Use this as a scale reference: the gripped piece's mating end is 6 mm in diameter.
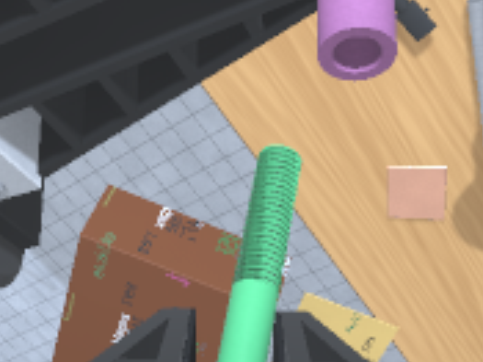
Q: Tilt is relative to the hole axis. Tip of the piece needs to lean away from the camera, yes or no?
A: No
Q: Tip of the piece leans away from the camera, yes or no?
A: Yes
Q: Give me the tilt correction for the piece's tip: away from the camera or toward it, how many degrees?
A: Toward the camera, 4°
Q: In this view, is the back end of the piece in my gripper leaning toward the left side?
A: Yes
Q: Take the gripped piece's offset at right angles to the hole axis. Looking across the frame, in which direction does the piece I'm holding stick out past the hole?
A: To the left.
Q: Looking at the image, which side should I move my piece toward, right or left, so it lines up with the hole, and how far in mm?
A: Right, 10.5 mm
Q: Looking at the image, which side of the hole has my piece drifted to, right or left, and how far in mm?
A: Left, 10.5 mm
